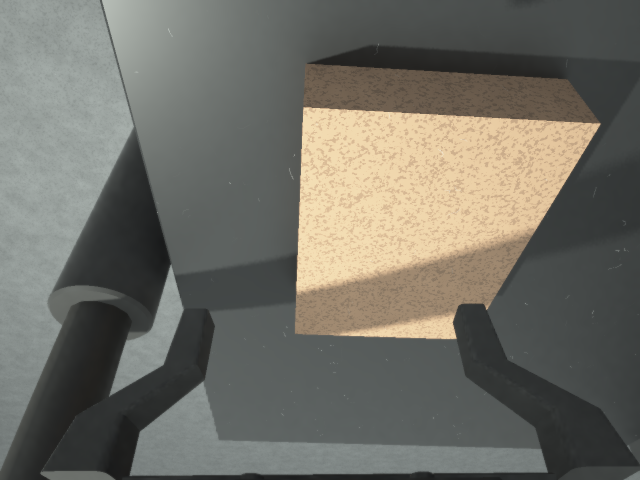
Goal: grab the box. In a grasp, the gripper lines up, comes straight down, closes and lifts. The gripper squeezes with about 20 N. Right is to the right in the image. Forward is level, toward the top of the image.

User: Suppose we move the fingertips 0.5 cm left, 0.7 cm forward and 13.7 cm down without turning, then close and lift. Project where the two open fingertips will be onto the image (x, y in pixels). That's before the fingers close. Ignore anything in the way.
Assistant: [243, 80] and [393, 75]

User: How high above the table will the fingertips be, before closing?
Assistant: 2.3 cm

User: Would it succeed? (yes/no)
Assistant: no

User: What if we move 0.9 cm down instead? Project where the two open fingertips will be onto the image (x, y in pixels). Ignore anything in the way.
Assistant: [216, 294] and [449, 290]

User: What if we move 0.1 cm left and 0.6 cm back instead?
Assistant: [211, 327] and [447, 323]

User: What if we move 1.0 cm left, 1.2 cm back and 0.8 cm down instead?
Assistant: [194, 316] and [414, 312]

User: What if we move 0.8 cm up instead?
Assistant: [207, 340] and [460, 336]
